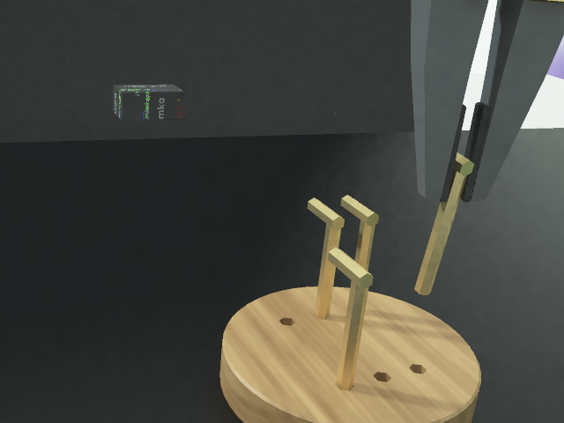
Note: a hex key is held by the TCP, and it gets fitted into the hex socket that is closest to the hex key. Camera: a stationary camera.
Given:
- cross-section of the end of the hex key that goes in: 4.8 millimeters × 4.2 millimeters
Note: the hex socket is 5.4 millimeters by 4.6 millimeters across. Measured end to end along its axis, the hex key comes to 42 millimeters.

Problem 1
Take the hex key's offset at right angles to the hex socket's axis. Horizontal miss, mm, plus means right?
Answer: -3 mm
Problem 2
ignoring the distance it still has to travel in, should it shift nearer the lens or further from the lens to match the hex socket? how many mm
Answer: nearer the lens, 2 mm
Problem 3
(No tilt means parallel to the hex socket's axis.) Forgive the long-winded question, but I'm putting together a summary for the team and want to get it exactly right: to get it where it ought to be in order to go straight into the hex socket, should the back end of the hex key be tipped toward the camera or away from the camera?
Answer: Away
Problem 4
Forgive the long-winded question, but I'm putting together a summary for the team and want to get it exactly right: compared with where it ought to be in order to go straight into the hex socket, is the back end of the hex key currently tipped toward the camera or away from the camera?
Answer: Toward
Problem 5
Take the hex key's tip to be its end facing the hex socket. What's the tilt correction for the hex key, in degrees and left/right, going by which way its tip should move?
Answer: 5.4° right
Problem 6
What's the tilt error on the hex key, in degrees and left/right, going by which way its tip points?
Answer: 5.4° left
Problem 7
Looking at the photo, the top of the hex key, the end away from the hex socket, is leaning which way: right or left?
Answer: right
